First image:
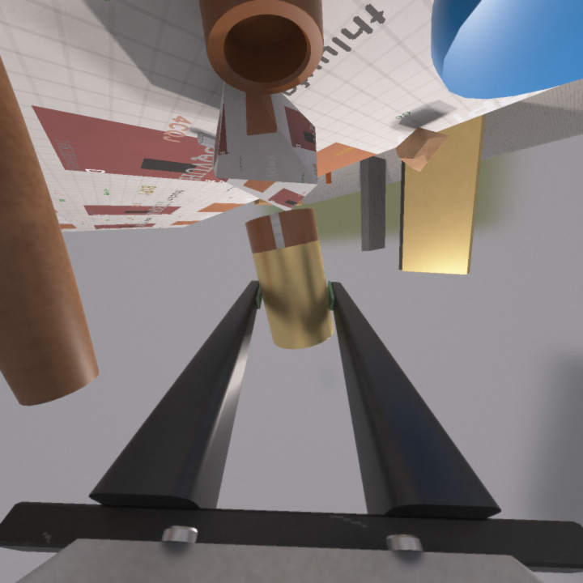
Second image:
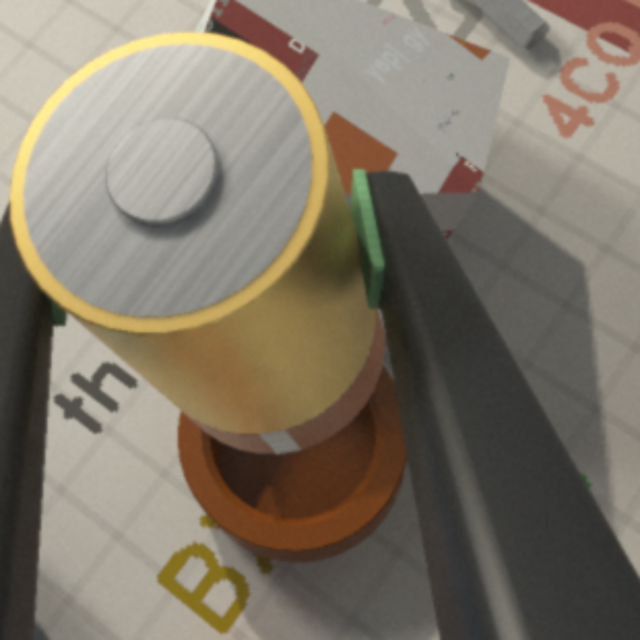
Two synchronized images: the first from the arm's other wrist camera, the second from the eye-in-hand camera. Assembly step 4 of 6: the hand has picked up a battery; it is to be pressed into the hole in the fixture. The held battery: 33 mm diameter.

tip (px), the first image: (279, 216)
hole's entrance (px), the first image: (266, 58)
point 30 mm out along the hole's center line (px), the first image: (274, 141)
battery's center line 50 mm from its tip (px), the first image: (299, 314)
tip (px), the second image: (273, 343)
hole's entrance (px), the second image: (291, 432)
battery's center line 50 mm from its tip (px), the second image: (191, 216)
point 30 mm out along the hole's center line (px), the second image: (281, 394)
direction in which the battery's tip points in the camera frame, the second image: [0.23, 0.36, 0.90]
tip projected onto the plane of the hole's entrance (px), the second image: (296, 433)
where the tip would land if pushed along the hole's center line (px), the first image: (263, 58)

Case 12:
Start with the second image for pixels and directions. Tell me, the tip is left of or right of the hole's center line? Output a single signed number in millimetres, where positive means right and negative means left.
1.1

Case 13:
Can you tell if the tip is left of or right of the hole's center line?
right

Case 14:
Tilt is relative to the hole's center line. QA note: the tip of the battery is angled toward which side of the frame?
Right

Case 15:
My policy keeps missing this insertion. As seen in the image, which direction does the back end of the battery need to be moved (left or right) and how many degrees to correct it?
Right, 6 degrees

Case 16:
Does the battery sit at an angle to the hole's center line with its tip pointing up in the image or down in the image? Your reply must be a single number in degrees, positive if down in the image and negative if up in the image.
-1

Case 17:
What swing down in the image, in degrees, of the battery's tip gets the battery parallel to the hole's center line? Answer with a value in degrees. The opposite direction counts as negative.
1

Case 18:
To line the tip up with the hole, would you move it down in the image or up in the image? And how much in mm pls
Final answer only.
up, 0.2 mm

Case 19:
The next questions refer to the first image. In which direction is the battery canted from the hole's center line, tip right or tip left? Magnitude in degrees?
left, 6°

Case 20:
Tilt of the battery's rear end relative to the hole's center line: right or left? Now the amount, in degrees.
right, 6°
